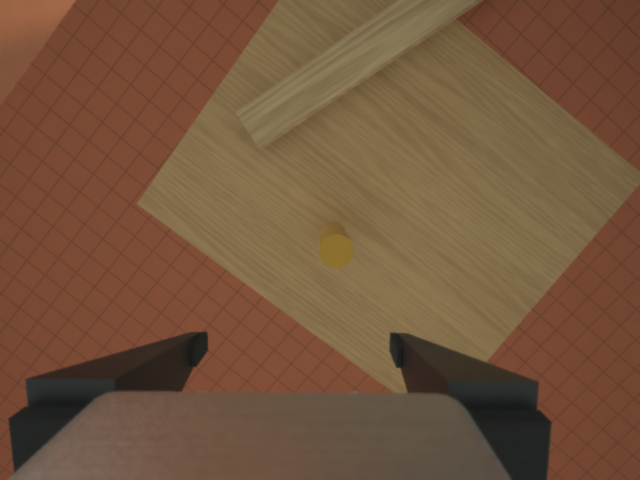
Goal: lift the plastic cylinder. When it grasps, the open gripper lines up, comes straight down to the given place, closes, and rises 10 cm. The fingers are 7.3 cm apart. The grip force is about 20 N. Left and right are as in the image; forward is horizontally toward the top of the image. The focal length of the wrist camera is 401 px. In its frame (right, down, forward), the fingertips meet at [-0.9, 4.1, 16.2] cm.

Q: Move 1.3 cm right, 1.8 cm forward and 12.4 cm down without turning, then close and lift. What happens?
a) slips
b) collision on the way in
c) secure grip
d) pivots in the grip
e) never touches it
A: c

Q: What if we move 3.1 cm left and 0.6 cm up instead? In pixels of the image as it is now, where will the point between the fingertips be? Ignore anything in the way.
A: [217, 346]

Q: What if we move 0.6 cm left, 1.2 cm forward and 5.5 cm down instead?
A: [292, 280]

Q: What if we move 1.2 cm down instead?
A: [299, 330]

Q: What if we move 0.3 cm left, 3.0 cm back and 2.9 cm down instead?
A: [297, 377]

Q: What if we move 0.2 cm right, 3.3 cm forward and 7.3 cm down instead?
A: [309, 238]

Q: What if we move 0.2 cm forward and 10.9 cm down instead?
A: [308, 276]

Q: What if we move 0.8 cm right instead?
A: [317, 341]

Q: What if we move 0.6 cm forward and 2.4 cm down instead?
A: [301, 308]
